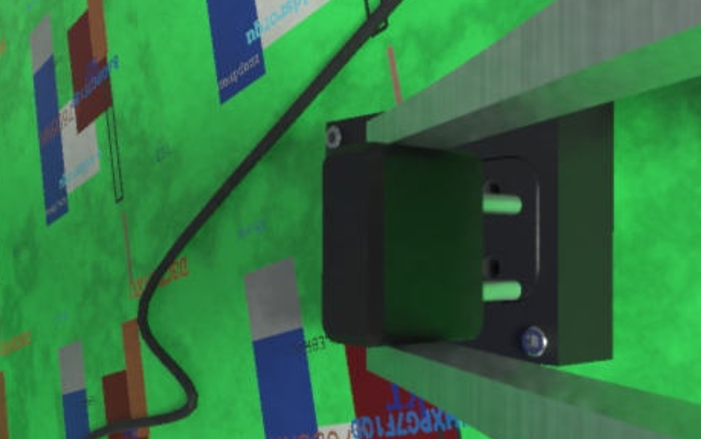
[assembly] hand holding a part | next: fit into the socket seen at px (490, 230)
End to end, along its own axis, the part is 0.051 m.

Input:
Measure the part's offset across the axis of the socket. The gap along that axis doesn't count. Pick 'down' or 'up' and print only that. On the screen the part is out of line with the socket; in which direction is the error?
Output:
down

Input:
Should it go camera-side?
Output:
No.

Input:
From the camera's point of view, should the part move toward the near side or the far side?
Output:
Toward the far side.

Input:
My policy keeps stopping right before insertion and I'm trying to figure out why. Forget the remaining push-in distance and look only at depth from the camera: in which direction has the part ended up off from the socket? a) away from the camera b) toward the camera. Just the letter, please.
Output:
b
